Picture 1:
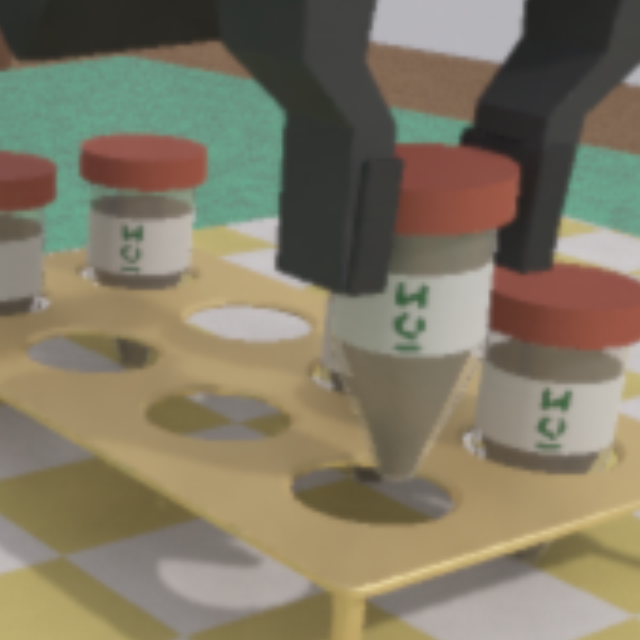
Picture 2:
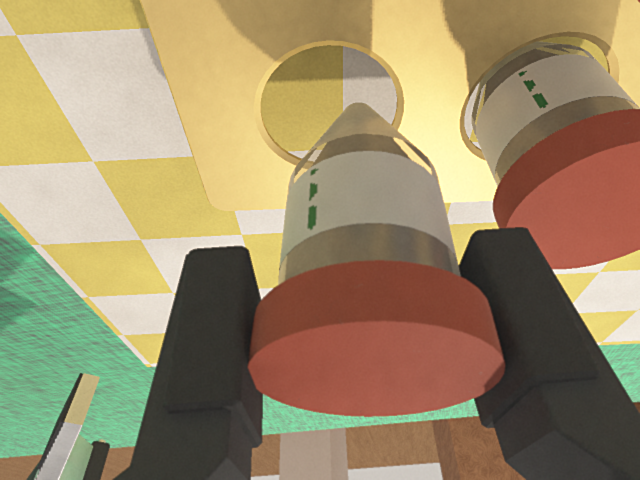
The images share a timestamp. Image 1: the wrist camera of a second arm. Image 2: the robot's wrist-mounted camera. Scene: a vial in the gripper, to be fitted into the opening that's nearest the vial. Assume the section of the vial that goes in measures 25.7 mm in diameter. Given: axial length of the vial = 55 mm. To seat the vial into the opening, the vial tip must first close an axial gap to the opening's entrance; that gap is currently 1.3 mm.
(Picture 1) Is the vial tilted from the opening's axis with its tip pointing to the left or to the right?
right
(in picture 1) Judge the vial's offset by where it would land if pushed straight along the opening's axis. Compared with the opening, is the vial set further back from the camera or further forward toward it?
Further back
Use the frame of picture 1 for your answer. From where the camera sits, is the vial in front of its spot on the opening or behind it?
behind
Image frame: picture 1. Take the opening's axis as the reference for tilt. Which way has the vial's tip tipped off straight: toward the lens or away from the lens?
Away from the lens, by 2°.
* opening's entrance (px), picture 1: [372, 488]
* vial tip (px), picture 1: [395, 473]
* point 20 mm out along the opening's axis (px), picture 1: [384, 381]
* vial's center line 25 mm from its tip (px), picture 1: [406, 341]
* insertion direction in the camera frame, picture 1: [-0.03, 0.90, 0.44]
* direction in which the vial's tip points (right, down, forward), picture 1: [0.01, 0.89, 0.47]
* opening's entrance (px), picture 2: [329, 115]
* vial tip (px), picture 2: [358, 115]
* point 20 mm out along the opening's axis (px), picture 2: [334, 180]
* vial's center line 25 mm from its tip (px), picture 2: [362, 203]
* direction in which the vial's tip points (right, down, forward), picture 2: [0.02, -0.78, 0.63]
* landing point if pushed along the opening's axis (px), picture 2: [357, 112]
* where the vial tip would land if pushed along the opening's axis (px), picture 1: [394, 480]
